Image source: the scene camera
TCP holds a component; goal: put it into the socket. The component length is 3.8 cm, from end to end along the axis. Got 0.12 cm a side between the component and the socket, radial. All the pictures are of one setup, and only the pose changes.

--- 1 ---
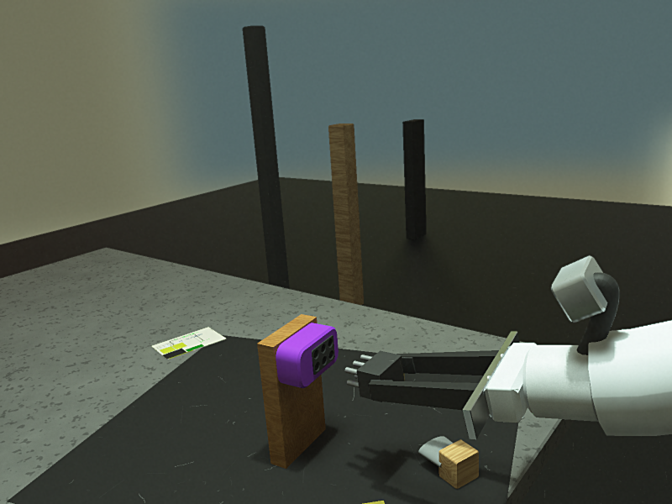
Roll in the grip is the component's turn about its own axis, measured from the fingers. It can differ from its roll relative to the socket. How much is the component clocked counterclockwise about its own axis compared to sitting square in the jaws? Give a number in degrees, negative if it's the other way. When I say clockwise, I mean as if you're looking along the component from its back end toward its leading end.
0

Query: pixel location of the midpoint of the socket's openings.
(324, 354)

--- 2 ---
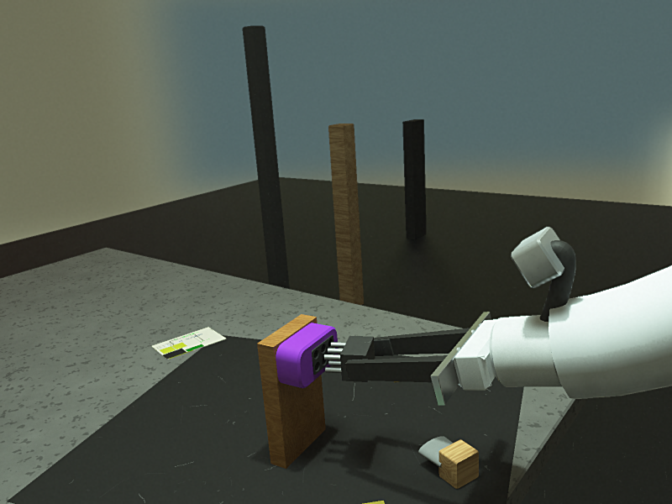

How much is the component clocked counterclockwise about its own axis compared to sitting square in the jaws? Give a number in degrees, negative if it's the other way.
0

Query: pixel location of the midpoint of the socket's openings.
(324, 354)

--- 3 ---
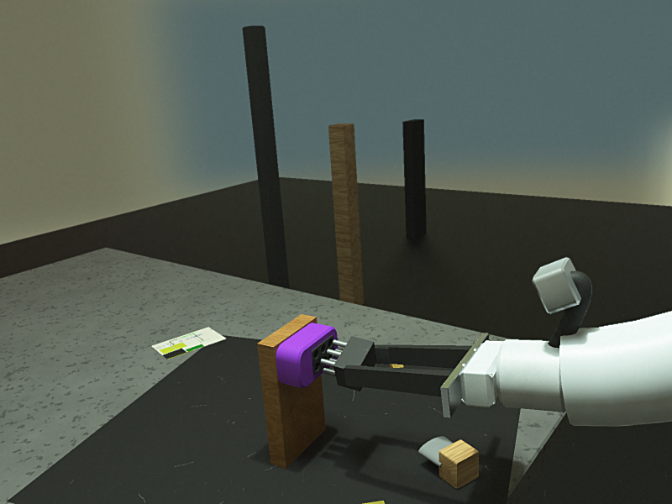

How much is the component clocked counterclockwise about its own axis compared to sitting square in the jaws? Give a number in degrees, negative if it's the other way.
25

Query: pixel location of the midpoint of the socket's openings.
(324, 354)

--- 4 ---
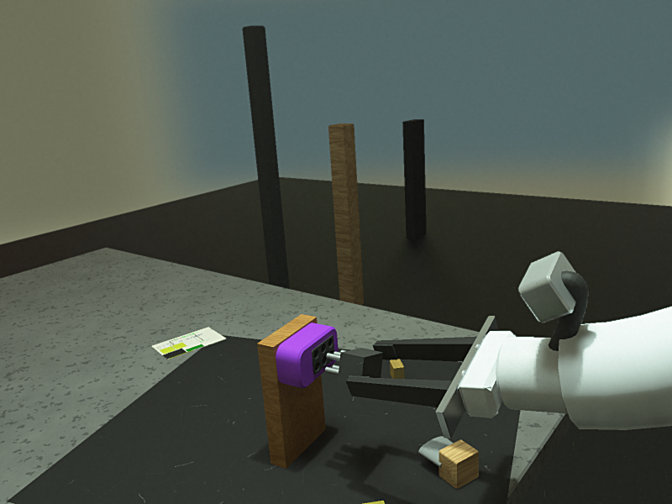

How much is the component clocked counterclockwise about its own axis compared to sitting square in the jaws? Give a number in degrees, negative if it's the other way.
-29

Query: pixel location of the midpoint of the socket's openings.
(324, 354)
